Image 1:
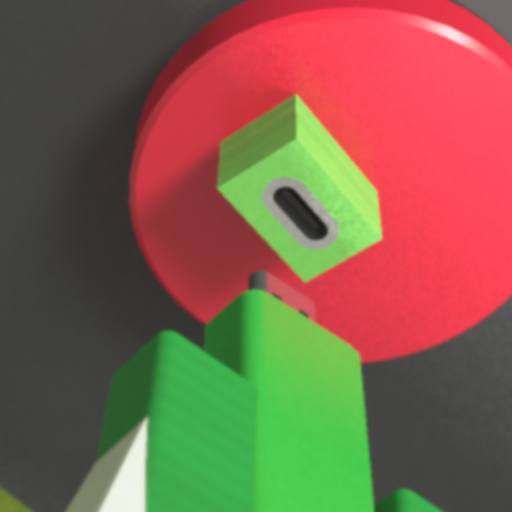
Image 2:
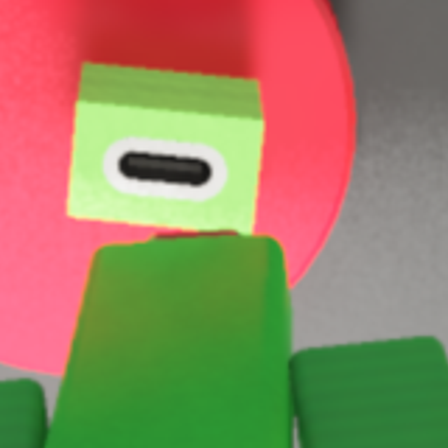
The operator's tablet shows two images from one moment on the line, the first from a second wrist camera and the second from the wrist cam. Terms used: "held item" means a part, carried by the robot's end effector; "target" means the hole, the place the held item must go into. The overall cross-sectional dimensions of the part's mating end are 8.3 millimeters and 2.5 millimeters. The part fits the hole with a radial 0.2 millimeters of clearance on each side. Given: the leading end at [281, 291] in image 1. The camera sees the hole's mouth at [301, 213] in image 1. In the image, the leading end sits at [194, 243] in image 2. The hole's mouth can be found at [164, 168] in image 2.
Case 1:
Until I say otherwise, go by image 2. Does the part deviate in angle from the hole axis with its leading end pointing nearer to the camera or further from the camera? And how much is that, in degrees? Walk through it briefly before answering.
If it were straight, the part would be seen about 27° from end-on
It's seen about 25° from end-on
Its tail end leans 27 - 25 = 2° nearer to the camera, so its leading end points further from the camera
Final answer: Further, 2 degrees

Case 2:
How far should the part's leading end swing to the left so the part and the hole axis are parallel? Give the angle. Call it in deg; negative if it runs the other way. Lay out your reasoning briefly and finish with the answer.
Leading end at [194, 243]
20 mm back along its center line: [181, 371]
If it were straight, that would be at [198, 379]
The difference has a component of 17.3 px to the left
At about 14.37 px/mm, that's 17.3 / 14.37 = 1.2 mm
Its tail end leans asin(1.2 / 20) = 3° that way, so its leading end points to the right
Final answer: 3

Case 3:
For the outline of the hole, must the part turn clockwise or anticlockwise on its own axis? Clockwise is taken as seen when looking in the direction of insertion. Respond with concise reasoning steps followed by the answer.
Across its leading end, its midline runs from [144, 247] to [245, 240]
Matched to the hole, that would run from [144, 237] to [245, 250]
So it's rolled about 12° anticlockwise
Final answer: Clockwise

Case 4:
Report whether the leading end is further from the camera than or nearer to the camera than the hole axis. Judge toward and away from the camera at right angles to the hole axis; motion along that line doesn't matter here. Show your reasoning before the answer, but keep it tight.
Image 2: leading end at [194, 243], hole at [164, 168]
Image 1: leading end at [281, 291], hole at [301, 213]
Let g be the gap along the axis, d the offset away from image 2's camera, and s the offset to the right in image 2
s ≈ 2.5 mm
In image 2 it looks 5.8 mm out along the axis: 0.41 g + 0.91 d - 0.02 s = 5.8
In image 1 it looks 7.9 mm out along the axis: 0.58 g - 0.53 d - 0.62 s = 7.9
Solving: g = 15.7 mm, d = -0.6 mm
Final answer: Nearer

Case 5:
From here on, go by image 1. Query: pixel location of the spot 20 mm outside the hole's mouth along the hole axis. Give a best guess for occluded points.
[303, 329]

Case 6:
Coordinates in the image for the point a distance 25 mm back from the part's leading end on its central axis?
[287, 485]

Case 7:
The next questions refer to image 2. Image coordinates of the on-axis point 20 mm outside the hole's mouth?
[163, 277]

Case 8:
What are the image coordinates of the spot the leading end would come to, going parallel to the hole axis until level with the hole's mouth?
[192, 161]

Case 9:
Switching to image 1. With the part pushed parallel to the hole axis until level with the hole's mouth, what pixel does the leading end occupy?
[281, 203]
